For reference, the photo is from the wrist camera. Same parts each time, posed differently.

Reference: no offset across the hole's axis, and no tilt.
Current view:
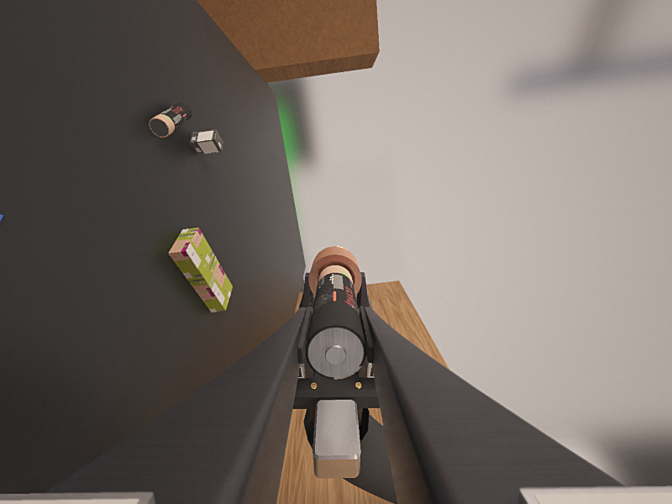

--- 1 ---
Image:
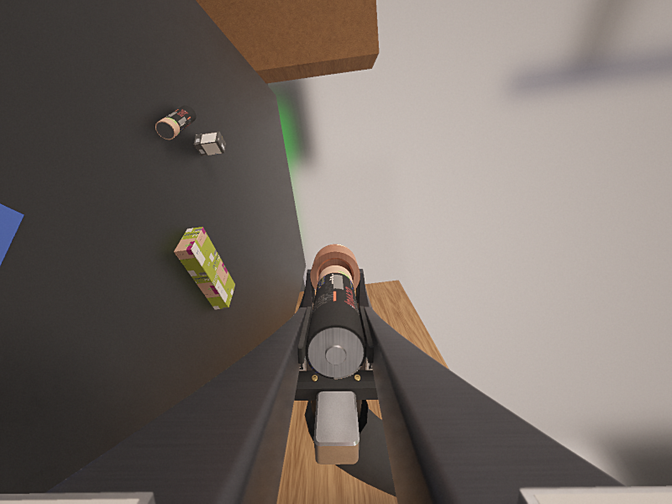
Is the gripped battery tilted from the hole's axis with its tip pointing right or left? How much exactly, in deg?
0°
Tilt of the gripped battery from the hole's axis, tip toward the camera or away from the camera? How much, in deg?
0°
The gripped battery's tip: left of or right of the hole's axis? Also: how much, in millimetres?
0 mm
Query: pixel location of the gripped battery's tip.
[335, 281]
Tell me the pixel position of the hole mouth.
[335, 275]

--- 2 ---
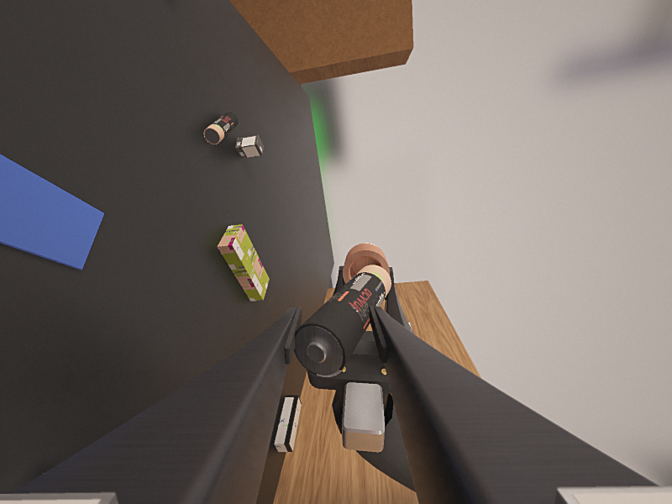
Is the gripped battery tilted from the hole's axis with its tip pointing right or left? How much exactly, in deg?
Right, 17°
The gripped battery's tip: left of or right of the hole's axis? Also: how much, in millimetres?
Right, 4 mm
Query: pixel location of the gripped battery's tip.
[374, 281]
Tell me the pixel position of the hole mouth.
[365, 273]

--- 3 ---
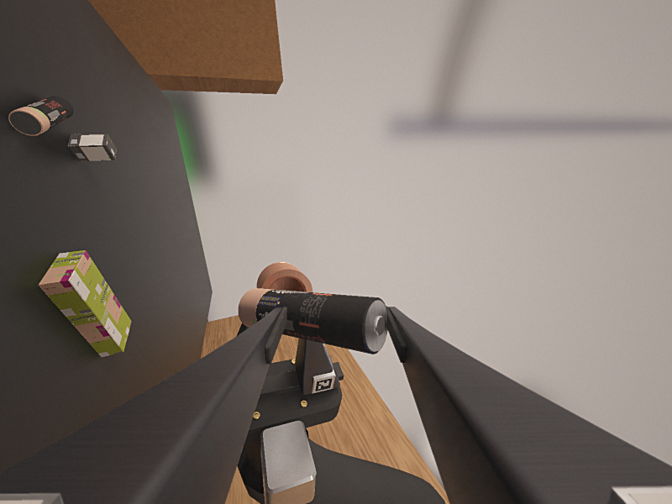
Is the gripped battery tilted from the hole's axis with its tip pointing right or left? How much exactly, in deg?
Left, 34°
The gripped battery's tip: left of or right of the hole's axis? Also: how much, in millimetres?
Left, 17 mm
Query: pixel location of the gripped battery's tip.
[254, 307]
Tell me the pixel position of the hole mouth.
[287, 295]
